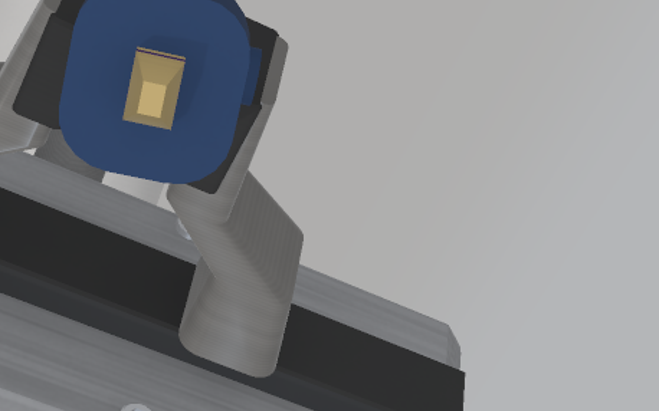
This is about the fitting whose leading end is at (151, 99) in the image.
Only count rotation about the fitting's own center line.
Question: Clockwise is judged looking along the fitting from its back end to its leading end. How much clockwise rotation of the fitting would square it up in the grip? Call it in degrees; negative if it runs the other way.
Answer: -12
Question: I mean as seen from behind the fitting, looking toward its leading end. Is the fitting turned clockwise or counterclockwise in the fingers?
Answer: clockwise
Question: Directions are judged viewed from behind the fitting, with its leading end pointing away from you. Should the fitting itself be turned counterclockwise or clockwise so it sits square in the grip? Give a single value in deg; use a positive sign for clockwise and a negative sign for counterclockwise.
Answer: -12
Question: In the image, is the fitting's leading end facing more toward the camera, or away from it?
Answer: toward
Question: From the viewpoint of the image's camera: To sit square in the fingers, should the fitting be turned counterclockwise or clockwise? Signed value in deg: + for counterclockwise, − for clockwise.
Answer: -12
